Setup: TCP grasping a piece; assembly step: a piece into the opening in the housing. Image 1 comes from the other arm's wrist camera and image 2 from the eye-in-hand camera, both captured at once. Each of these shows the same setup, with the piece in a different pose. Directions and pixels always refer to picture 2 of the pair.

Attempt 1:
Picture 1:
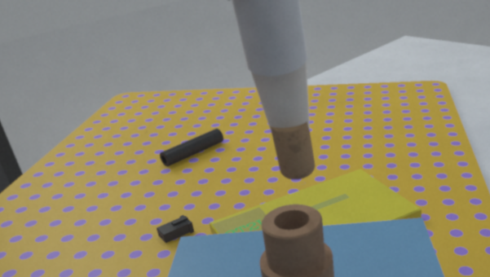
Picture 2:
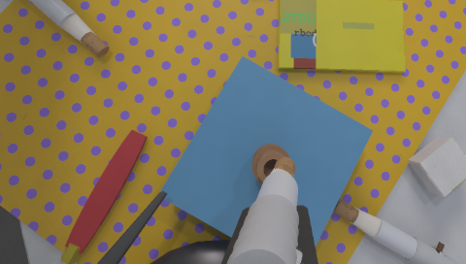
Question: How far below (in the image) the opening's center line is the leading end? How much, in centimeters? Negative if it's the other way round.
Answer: -0.25
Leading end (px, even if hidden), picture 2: (285, 166)
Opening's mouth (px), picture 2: (273, 169)
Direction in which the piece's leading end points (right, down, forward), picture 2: [0.04, 0.03, 1.00]

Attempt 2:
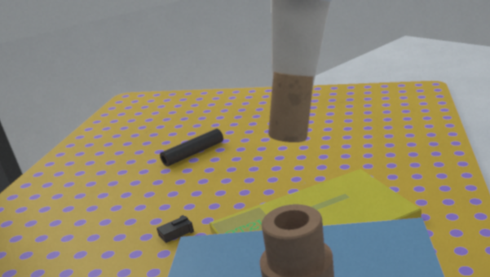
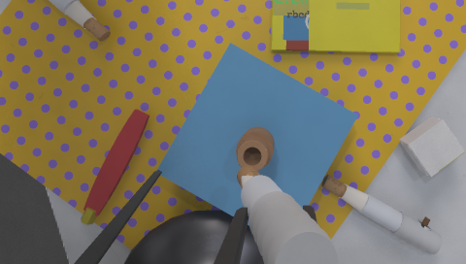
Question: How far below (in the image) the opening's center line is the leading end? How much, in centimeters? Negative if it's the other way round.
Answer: 0.27
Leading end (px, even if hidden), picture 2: (247, 175)
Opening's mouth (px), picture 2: (252, 156)
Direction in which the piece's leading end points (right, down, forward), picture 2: [-0.27, 0.09, 0.96]

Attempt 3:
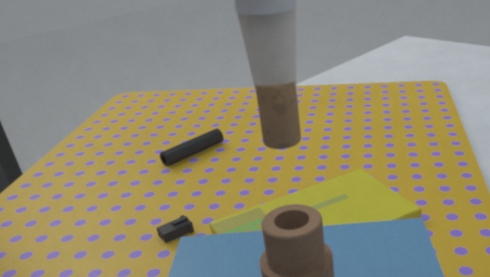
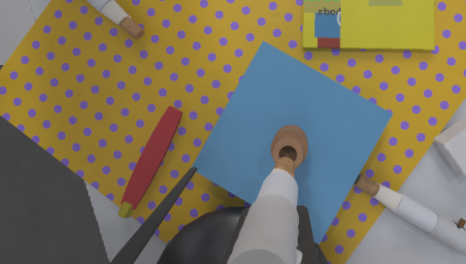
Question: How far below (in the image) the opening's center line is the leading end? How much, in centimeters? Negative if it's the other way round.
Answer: 0.00
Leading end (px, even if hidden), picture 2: (285, 166)
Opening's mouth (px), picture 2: (287, 154)
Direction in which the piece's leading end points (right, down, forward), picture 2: [0.04, 0.03, 1.00]
